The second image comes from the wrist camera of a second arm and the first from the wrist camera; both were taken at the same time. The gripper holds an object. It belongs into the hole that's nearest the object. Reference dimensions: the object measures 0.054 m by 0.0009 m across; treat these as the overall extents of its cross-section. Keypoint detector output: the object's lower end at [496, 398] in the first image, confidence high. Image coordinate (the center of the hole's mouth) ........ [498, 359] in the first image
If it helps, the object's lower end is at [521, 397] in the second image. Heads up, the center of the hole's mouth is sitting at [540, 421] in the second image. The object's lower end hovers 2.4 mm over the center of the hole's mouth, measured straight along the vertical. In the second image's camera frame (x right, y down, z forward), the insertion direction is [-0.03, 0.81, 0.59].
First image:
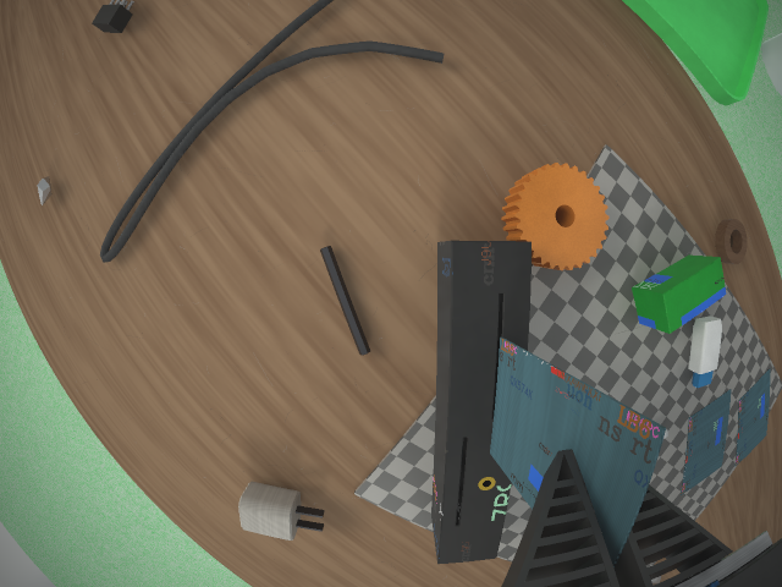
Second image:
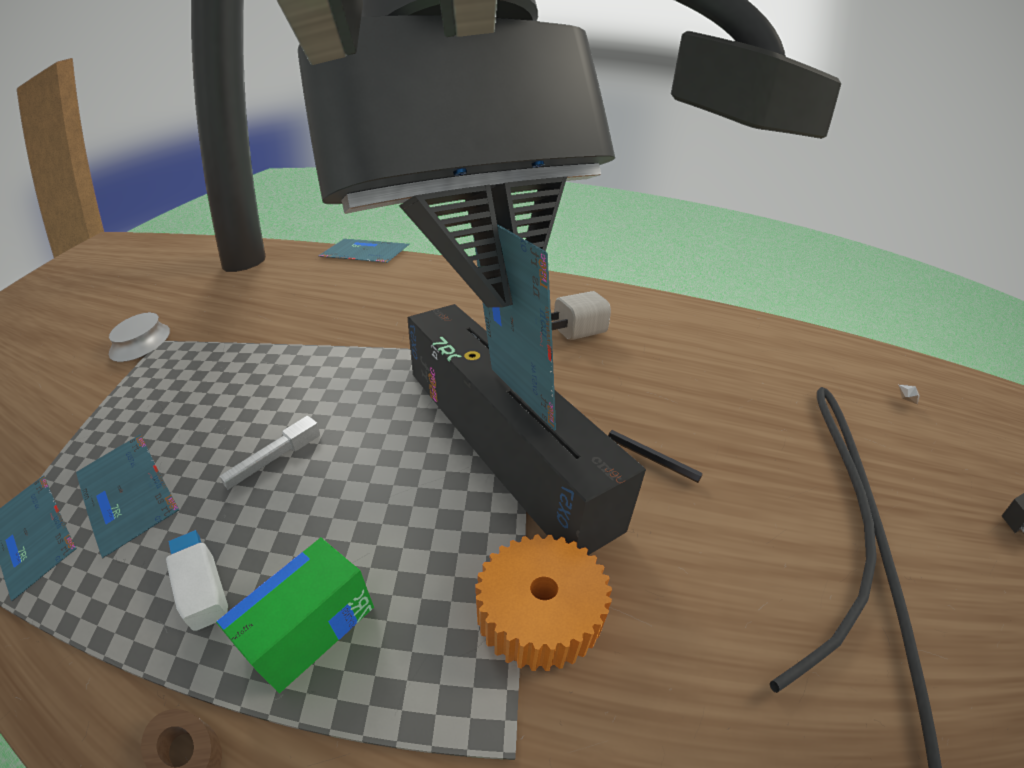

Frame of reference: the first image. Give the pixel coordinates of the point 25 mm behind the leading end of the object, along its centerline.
[523, 424]
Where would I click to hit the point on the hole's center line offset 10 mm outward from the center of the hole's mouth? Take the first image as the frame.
[505, 367]
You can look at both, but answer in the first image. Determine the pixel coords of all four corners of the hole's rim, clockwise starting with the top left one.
[499, 295], [503, 295], [496, 416], [492, 417]
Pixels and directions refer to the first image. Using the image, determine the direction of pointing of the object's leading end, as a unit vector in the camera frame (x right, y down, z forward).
[-0.14, -0.10, 0.99]
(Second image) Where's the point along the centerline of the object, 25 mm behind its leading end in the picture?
[517, 356]
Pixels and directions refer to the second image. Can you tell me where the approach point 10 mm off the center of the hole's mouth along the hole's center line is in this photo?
[542, 404]
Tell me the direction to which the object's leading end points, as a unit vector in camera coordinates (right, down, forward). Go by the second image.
[0.09, 0.75, 0.65]
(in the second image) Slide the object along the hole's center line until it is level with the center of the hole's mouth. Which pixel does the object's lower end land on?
[521, 401]
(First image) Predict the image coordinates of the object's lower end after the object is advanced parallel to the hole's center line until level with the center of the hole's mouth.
[494, 396]
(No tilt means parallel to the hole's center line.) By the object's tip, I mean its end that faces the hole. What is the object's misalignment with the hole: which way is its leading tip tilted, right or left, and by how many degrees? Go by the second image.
Right, 6 degrees
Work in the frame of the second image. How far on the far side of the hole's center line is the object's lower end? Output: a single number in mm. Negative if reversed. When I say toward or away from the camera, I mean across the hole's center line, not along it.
+13.8
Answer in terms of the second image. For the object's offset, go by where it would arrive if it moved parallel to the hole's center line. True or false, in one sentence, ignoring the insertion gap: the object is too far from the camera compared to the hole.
True, it is too far from the camera.
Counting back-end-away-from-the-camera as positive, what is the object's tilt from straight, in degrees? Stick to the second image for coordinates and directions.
-5 degrees
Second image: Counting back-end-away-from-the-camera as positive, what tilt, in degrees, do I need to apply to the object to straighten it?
5 degrees
